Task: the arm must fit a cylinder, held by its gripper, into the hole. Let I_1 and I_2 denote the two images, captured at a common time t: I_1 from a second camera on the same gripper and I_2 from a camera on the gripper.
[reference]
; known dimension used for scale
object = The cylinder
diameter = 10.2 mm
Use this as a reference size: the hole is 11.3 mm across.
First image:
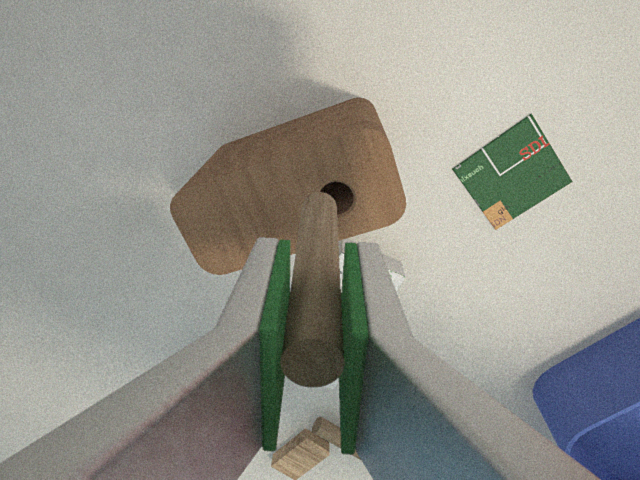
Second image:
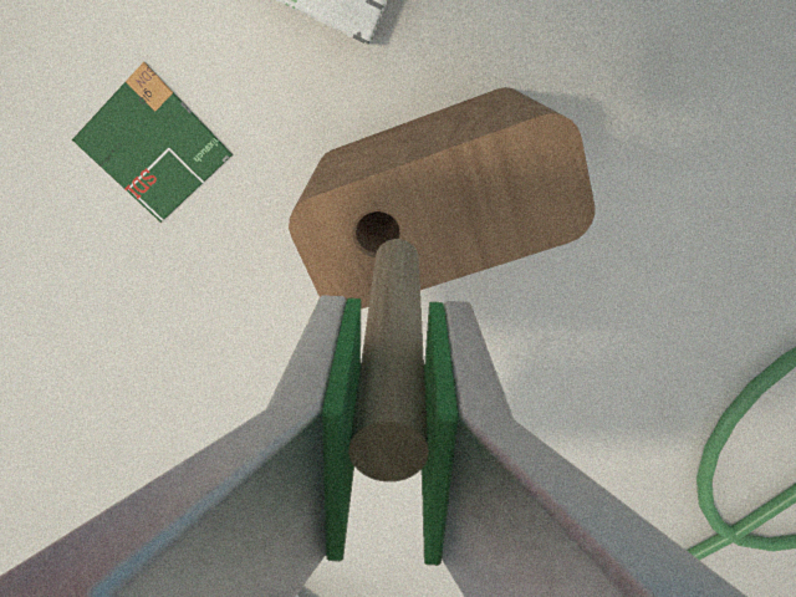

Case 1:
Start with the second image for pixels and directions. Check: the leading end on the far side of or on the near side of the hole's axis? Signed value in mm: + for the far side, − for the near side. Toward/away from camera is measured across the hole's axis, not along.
1.7

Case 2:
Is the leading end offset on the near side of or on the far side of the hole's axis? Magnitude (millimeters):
1.7 mm to the far side

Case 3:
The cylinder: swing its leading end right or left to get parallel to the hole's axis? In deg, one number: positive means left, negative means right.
1
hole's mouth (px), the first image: [335, 199]
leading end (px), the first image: [319, 208]
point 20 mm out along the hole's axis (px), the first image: [335, 225]
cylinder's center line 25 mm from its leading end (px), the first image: [317, 248]
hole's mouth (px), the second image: [377, 233]
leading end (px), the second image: [397, 259]
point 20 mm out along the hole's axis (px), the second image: [375, 265]
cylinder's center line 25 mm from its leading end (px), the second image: [394, 309]
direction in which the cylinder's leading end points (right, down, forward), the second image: [0.02, -0.45, 0.89]
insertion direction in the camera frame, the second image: [-0.01, -0.45, 0.89]
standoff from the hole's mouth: 12.3 mm
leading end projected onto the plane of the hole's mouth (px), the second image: [396, 240]
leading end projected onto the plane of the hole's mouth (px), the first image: [320, 193]

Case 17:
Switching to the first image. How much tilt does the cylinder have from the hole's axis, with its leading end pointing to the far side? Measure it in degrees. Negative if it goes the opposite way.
0

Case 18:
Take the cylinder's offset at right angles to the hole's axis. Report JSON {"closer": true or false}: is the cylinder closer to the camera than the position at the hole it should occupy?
{"closer": true}
